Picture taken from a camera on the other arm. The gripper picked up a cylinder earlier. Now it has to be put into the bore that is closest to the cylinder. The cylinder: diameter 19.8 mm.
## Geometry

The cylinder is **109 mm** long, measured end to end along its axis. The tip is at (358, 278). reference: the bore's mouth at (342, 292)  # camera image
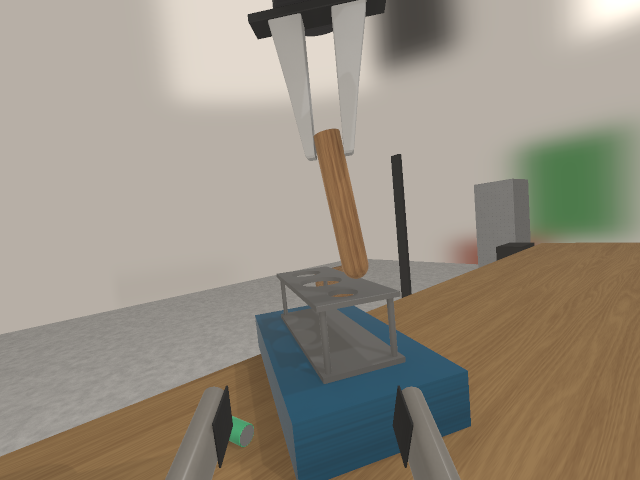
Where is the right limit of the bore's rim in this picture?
(358, 291)

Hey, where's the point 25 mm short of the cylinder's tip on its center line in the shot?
(350, 245)

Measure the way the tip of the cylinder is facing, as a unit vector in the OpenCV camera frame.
[0.22, 0.97, 0.05]

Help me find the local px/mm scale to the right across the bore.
1.3

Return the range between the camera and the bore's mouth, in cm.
22.2 cm

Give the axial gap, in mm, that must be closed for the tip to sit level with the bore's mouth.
10.7 mm

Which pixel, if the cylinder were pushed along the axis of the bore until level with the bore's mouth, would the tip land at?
(359, 292)

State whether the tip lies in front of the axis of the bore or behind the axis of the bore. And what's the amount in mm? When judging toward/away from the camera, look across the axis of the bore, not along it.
Hard to tell from this view: probably between 6.0 mm in front and 7.0 mm behind. I'd look again from closer, or from another side.

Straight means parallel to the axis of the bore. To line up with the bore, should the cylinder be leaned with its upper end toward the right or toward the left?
Its upper end should be leaned toward the right.

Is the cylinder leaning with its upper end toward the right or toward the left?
Its upper end is leaning toward the left.
